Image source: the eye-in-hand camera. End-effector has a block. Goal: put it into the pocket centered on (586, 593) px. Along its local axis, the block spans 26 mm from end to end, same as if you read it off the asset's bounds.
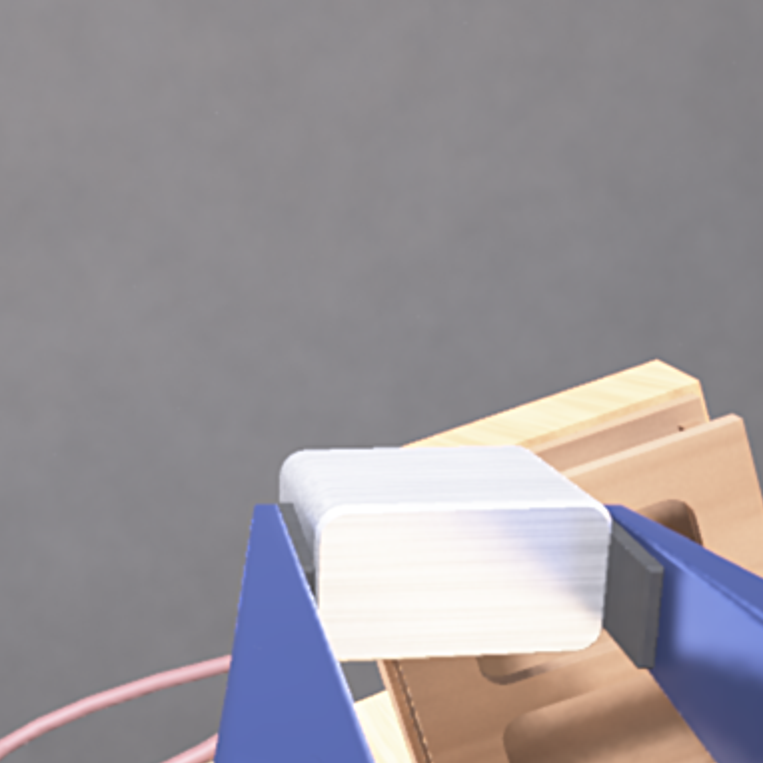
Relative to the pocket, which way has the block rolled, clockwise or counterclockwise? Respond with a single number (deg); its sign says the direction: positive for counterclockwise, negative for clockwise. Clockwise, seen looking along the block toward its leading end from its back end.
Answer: -19

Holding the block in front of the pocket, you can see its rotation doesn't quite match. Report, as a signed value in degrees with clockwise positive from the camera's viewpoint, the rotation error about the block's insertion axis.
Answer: +19 degrees

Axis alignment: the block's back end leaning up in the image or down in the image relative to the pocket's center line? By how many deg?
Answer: Up, 1°
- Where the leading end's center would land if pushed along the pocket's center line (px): (392, 495)
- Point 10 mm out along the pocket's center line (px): (612, 620)
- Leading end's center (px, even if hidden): (406, 514)

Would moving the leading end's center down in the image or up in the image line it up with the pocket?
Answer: Down

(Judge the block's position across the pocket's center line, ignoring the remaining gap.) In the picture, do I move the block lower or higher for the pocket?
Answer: Move it lower in the picture.
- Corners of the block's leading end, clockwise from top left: (283, 453), (532, 447), (524, 572), (281, 580)
